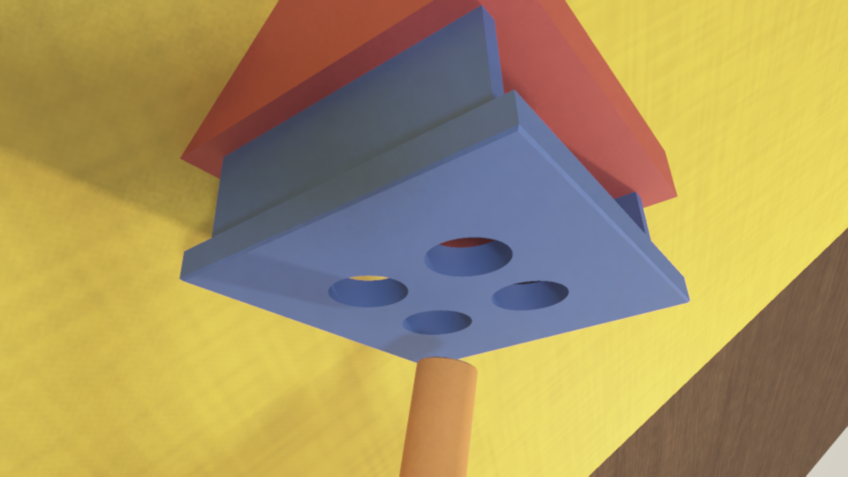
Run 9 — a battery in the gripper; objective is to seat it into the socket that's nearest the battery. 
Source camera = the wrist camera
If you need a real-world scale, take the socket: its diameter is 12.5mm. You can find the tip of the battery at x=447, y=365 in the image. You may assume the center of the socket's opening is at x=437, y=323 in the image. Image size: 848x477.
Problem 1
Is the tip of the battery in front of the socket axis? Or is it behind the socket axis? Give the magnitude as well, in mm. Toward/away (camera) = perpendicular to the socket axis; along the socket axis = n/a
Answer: in front, 0.6 mm

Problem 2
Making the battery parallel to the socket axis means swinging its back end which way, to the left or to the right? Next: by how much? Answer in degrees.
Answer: right, 11 degrees
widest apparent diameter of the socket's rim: 70 px
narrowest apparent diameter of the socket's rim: 24 px
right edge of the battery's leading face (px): x=476, y=369
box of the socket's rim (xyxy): [401, 310, 471, 334]
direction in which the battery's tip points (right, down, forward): [0.15, -0.87, 0.46]
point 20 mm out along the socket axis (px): x=442, y=439
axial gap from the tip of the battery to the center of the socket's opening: 8.0 mm
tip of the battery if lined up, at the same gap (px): x=439, y=367
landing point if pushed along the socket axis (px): x=445, y=321
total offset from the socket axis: 1.6 mm
